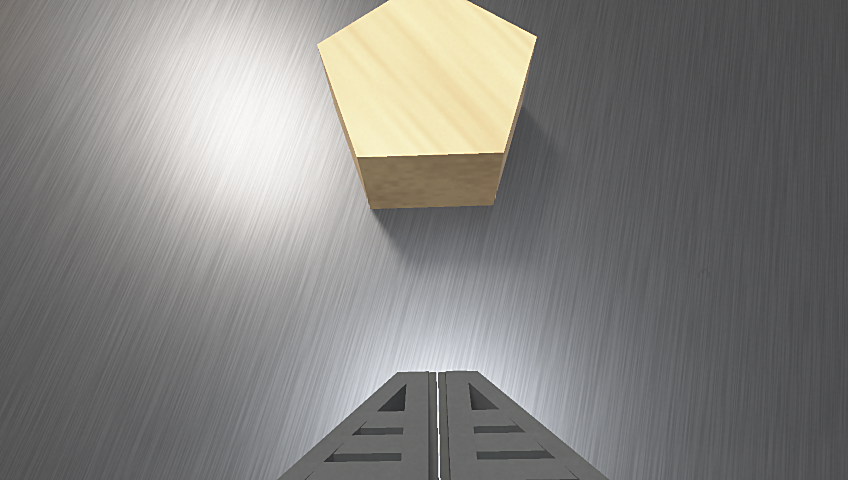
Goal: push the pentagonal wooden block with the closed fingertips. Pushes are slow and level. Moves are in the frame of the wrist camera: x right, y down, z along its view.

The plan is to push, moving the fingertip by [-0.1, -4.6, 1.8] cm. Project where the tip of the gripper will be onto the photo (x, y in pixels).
[427, 115]

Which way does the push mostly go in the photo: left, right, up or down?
up

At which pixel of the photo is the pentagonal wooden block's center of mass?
[428, 104]

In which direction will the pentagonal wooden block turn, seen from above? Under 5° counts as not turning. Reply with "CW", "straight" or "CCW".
straight

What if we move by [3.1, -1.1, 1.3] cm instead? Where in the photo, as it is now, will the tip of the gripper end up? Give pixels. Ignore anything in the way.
[619, 311]
